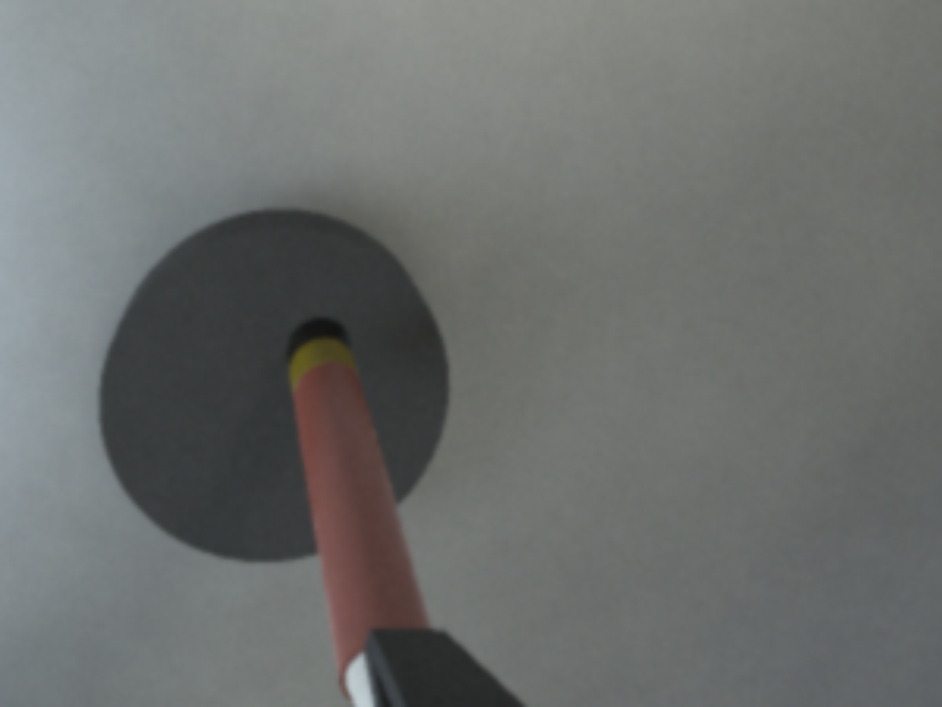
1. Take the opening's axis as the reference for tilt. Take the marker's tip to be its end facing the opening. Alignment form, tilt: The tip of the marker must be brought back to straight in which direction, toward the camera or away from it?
The tip must be brought back 6° away from the camera.
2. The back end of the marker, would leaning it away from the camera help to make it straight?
No
